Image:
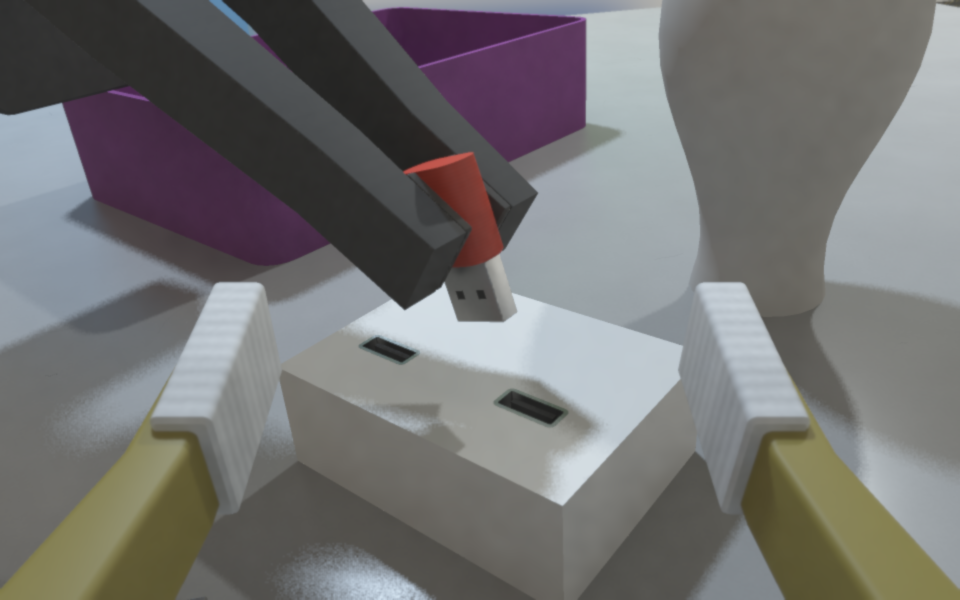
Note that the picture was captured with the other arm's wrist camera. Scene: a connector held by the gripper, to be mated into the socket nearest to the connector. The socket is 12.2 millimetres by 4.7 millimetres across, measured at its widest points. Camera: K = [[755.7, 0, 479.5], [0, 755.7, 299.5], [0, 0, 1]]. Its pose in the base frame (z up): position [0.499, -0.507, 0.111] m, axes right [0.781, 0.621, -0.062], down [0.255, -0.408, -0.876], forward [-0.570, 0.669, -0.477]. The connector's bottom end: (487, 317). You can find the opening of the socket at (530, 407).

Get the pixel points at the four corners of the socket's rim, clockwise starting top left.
(496, 402), (511, 390), (564, 412), (550, 425)
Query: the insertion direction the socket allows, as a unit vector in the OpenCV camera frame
[0.06, 0.88, 0.48]
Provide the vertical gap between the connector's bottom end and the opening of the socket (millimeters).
15
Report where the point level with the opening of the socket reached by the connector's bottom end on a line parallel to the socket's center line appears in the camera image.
(491, 382)
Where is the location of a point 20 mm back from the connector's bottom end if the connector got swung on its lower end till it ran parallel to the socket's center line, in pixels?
(480, 218)
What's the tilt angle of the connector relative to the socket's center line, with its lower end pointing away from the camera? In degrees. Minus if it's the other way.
-10
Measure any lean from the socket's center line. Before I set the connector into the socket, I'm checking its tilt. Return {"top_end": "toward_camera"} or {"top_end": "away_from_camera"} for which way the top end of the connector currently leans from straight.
{"top_end": "away_from_camera"}
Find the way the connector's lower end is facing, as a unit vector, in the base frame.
[0.30, 0.01, -0.95]
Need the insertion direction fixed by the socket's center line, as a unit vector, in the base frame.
[0.00, 0.00, -1.00]
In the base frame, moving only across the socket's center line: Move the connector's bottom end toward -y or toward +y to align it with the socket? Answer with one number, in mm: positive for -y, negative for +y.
2
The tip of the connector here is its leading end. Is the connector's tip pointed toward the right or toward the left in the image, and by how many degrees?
Toward the right, 14°
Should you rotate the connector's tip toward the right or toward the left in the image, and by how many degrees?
Toward the left, 14°
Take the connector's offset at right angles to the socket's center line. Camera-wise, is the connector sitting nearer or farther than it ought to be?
farther
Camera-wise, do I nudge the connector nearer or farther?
nearer
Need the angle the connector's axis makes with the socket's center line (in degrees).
17
